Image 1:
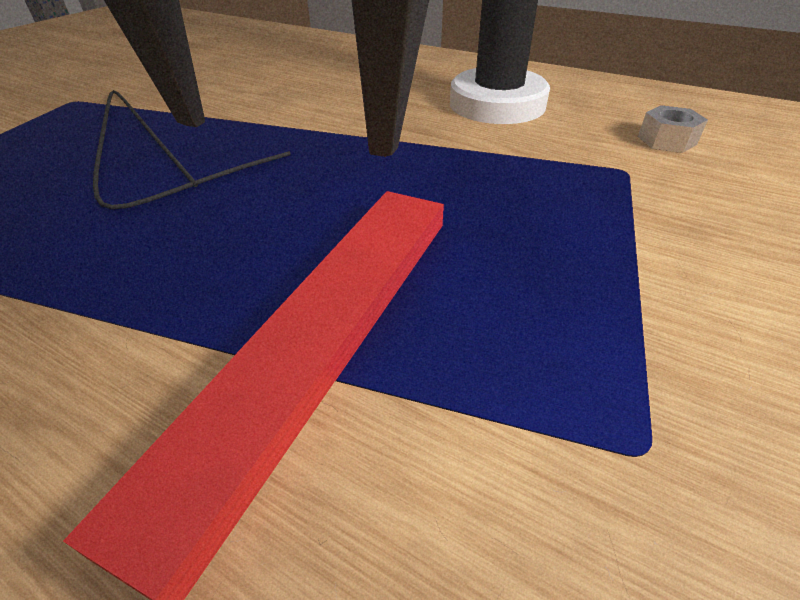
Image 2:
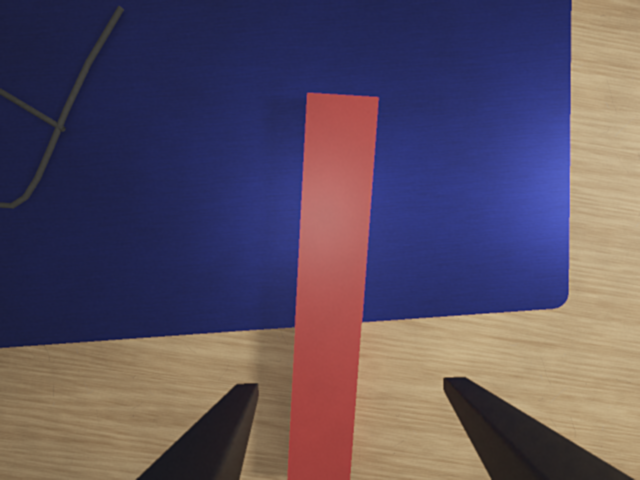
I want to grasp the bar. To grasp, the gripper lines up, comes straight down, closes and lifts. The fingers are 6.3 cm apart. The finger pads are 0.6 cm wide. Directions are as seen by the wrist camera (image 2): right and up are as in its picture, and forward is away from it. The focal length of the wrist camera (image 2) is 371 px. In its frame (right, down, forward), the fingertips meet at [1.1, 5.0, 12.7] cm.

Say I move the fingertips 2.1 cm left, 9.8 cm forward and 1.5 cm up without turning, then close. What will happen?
A finger hits the bar on the way in.

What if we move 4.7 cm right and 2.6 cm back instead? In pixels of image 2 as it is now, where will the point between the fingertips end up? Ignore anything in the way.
[533, 425]

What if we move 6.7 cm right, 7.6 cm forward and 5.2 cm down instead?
[461, 427]

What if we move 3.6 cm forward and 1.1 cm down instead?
[344, 380]

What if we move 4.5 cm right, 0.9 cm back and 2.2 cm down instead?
[495, 465]

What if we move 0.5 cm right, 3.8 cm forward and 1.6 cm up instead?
[355, 317]

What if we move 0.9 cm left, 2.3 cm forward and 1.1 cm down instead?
[325, 391]

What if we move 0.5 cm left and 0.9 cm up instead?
[337, 360]
